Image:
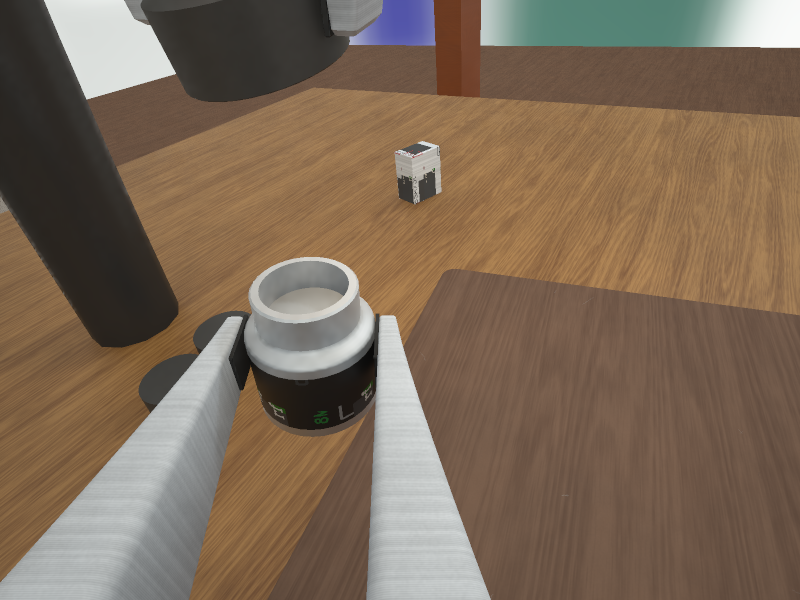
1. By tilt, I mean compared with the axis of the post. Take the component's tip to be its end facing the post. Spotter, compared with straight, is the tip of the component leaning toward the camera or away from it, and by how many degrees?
Away from the camera, 6°

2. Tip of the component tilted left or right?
Right

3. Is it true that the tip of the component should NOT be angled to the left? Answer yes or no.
no

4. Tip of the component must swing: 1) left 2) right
1
